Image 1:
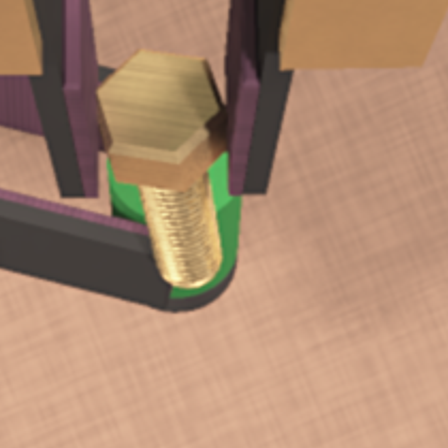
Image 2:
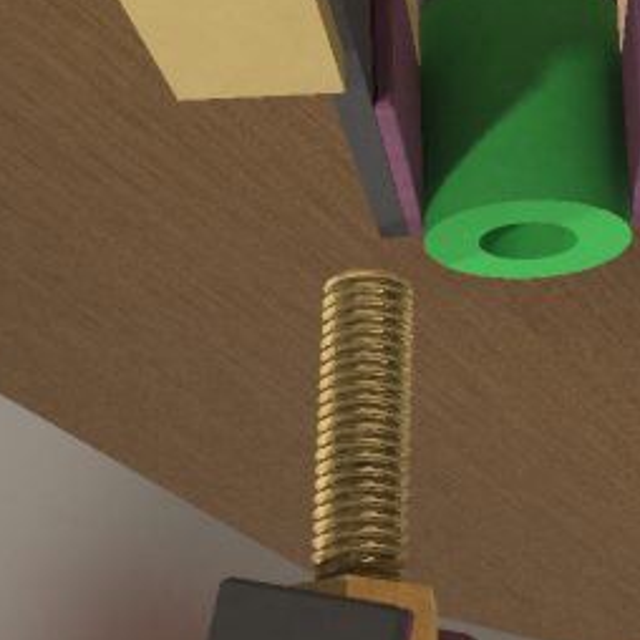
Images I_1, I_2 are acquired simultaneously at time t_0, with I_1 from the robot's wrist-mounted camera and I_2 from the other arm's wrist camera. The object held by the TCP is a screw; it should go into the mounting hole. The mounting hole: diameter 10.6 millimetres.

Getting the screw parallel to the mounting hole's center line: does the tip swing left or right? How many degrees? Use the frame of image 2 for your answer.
3 degrees left
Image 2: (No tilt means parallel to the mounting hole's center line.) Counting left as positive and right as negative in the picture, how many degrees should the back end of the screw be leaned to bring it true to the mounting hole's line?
-3°
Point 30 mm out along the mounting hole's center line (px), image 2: (540, 519)
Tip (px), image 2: (369, 287)
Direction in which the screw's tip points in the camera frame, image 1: [0.10, 0.37, 0.92]
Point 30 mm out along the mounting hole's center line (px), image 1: (175, 45)
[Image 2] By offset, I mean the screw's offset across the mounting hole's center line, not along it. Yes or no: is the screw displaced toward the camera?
No
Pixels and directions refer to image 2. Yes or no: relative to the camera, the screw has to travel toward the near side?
Yes
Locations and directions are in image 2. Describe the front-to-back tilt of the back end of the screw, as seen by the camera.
Leaning toward the camera
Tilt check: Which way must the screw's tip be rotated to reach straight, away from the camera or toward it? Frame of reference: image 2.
The tip must be rotated 5° toward the camera.
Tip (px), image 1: (189, 260)
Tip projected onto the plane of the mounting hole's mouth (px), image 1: (189, 266)
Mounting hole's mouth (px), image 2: (528, 241)
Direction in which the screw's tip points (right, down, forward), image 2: [0.00, -0.94, 0.33]
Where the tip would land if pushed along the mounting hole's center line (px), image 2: (368, 270)
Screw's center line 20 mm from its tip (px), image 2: (363, 460)
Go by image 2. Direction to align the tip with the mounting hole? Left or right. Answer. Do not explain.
Right
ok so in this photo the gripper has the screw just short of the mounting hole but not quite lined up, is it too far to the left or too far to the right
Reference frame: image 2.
too far to the left
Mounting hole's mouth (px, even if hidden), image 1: (175, 162)
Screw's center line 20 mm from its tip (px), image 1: (176, 193)
